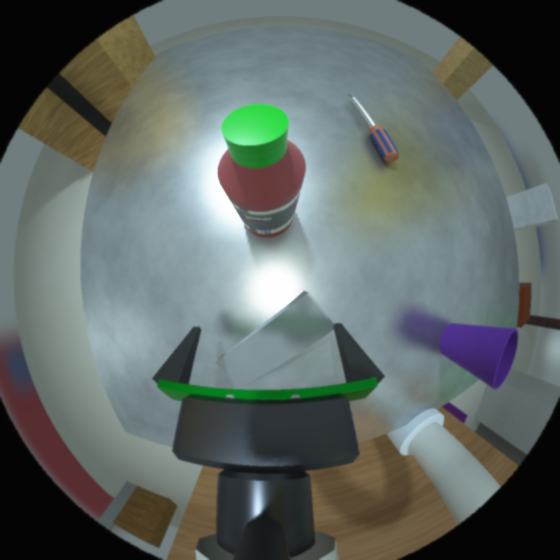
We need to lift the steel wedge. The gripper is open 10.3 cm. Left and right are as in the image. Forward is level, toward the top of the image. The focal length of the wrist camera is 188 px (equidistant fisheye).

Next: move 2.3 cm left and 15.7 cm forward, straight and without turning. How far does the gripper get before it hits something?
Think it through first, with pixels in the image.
Path of the gripper's tip: [265, 328] to [242, 143]
Height above the table: 3.6 cm to 3.6 cm
After 10.2 cm, the body of the gripper hits the bottle at [256, 194].
Answer: About 10.2 cm

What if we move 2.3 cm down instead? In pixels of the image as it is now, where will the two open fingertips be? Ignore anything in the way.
[211, 321] and [326, 318]

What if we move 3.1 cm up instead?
[182, 339] and [348, 336]

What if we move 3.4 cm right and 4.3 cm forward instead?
[241, 273] and [373, 269]
